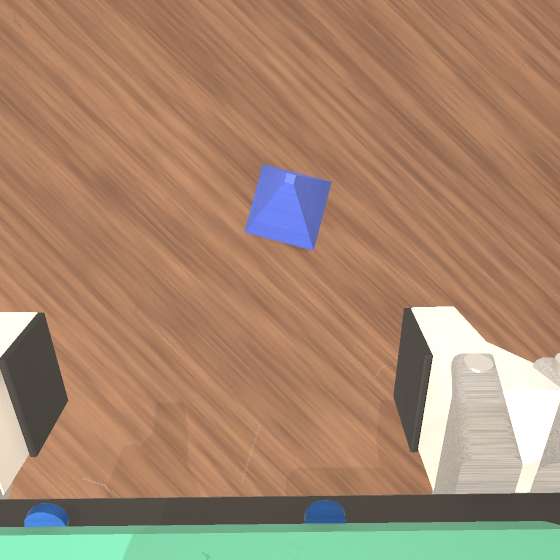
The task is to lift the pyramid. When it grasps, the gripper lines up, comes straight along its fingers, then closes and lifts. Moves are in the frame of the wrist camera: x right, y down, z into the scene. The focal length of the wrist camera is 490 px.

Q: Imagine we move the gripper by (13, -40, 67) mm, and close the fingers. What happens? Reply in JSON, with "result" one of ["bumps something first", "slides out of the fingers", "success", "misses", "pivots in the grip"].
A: {"result": "success"}

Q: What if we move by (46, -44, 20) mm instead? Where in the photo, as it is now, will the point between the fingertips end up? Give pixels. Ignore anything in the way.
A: (410, 175)
